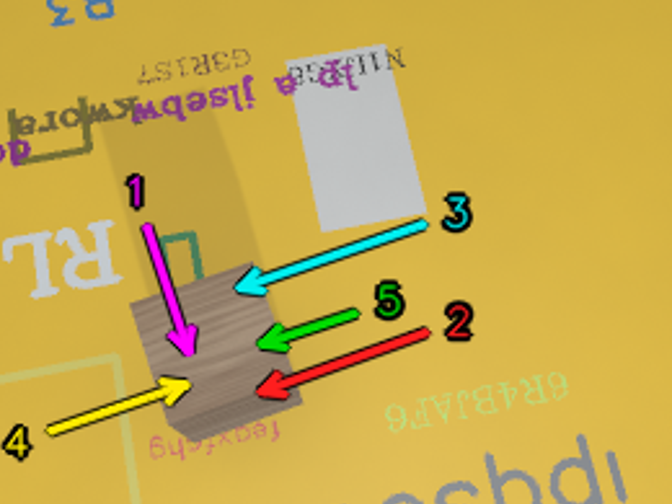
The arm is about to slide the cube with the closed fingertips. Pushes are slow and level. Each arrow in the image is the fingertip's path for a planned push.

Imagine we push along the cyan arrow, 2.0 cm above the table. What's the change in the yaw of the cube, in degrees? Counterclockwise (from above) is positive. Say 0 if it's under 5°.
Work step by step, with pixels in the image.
The push goes from (423, 224) to (240, 287).
In the image, it goes mostly left.
The center of mass is at (222, 357). Projected to the push's height, it's at (218, 351).
The push's line passes above the center of mass.
Pushing left, above the center of mass, turns it counterclockwise.
Answer: 26
